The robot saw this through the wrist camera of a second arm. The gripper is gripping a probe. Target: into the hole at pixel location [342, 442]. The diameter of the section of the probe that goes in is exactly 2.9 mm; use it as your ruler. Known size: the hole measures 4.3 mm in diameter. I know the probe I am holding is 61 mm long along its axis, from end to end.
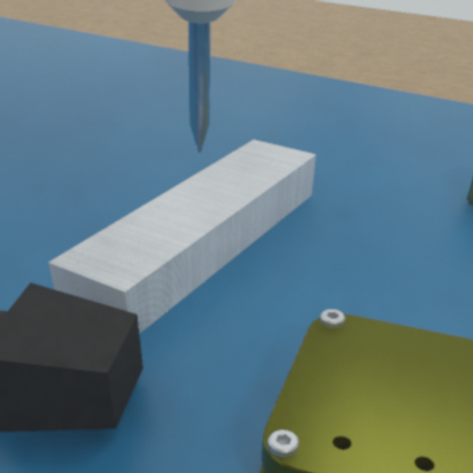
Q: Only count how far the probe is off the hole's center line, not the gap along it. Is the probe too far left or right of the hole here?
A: left

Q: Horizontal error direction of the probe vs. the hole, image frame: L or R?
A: L

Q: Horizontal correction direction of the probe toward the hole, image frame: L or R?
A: R

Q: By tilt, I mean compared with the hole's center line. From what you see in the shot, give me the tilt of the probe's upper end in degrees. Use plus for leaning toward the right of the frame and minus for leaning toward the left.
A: 3°

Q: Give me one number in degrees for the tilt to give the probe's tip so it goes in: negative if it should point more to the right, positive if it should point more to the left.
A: -3°

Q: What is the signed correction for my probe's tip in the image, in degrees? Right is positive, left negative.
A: 3°

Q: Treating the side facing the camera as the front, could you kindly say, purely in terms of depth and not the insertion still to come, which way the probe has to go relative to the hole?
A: Toward the back

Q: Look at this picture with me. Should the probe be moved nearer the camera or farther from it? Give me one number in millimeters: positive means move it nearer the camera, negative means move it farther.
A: -4.8 mm

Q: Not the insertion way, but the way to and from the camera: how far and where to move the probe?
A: 4.8 mm farther from the camera

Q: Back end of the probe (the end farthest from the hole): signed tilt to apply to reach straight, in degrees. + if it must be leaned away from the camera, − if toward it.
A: 9°
